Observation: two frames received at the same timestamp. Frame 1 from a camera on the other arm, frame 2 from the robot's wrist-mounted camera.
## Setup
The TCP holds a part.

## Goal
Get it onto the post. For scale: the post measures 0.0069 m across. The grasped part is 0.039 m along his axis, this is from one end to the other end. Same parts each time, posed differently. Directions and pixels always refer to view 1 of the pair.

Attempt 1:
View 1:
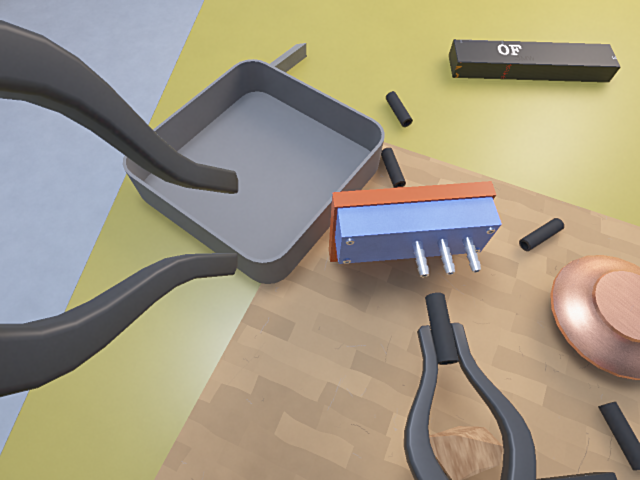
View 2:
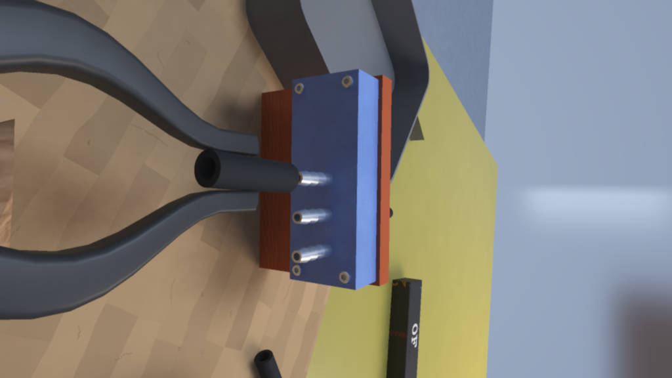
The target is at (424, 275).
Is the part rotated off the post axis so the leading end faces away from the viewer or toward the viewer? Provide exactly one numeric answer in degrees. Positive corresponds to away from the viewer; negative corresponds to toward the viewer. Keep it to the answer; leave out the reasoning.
1
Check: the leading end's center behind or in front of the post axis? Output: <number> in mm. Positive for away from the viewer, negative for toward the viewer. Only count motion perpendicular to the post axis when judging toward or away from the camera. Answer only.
-7.4
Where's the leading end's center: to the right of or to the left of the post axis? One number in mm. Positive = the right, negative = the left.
3.0
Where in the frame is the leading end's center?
(434, 296)
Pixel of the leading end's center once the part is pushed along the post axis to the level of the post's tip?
(428, 270)
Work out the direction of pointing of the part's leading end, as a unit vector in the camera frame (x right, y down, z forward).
[-0.05, -0.87, 0.49]

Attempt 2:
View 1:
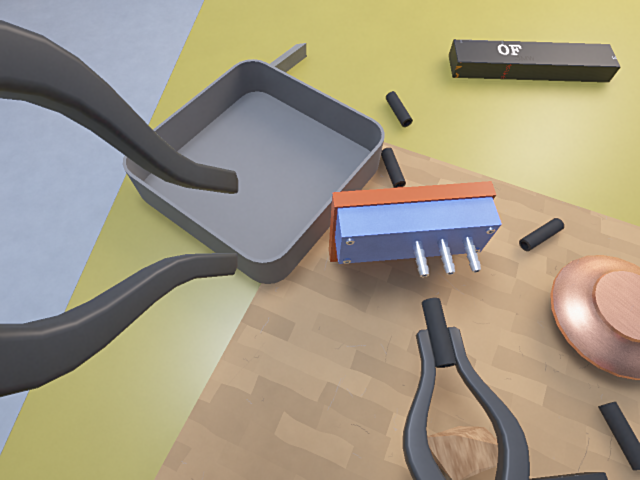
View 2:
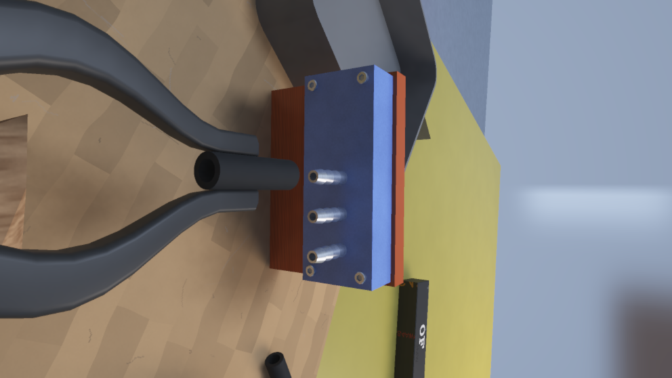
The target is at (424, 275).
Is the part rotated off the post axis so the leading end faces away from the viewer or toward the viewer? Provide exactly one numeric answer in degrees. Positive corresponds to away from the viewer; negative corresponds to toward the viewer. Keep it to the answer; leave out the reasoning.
0
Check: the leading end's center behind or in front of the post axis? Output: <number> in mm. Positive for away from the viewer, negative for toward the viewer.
0.0
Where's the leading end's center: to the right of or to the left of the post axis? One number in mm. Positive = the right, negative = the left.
0.0
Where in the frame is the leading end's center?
(430, 300)
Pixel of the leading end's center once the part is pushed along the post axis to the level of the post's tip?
(424, 275)
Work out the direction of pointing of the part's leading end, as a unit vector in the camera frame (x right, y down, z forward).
[-0.10, -0.87, 0.48]
